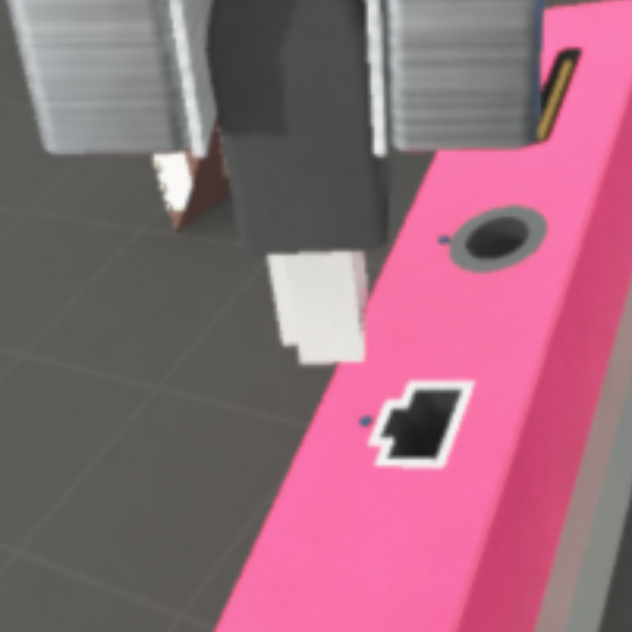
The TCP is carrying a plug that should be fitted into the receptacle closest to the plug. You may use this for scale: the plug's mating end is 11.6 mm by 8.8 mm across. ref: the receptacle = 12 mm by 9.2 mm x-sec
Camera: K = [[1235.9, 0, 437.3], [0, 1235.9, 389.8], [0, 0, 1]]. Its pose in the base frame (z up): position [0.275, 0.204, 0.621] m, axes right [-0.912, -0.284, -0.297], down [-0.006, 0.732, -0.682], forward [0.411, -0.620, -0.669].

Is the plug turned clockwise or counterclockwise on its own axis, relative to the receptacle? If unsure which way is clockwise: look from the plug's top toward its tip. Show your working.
Across its tip, its midline runs from (295, 331) to (376, 328)
Matched to the receptacle, that would run from (298, 324) to (373, 336)
So it's rolled about 18° counterclockwise
Final answer: counterclockwise
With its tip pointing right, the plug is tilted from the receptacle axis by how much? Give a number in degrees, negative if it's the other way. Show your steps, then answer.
Tip at (335, 330)
30 mm back along its center line: (301, 75)
If it were straight, that would be at (221, 98)
The difference has a component of 82.4 px right
At about 10.77 px/mm, that's 82.4 / 10.77 = 7.7 mm
Its top leans asin(7.7 / 30) = 15° that way, so its tip points left
Final answer: -15
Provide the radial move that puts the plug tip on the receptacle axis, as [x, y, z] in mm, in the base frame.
[0.8, -9.3, 0.0]
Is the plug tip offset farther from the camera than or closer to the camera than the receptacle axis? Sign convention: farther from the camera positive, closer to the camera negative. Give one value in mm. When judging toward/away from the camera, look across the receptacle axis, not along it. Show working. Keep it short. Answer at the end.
Tip at (335, 330), receptacle at (425, 423)
Gap along the axis ≈ 25.7 mm
Pushed straight in, it lands at (409, 479)
Its miss has a component of 44.3 px closer to the camera
Scale that way ≈ 5.56 px/mm
Offset = 44.3 / 5.56 = 8.0 mm
Final answer: -8.0
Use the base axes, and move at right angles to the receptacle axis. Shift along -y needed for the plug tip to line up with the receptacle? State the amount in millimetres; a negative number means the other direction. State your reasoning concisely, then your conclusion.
Move right ≈ 4.8 mm, along [-0.81, -0.59, 0.00]
Move farther from the camera ≈ 8.0 mm, along [0.59, -0.81, 0.00]
y: 4.8 × -0.59 + 8.0 × -0.81 = -9.3 mm
Final answer: 9.3
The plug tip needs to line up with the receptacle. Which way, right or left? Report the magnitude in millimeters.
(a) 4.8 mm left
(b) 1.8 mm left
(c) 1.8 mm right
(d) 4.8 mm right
d
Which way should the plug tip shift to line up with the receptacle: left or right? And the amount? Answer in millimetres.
4.8 mm right
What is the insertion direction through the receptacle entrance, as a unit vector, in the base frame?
[0.00, 0.00, -1.00]
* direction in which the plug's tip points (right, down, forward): [0.05, 0.76, 0.65]
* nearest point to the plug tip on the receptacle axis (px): (356, 273)
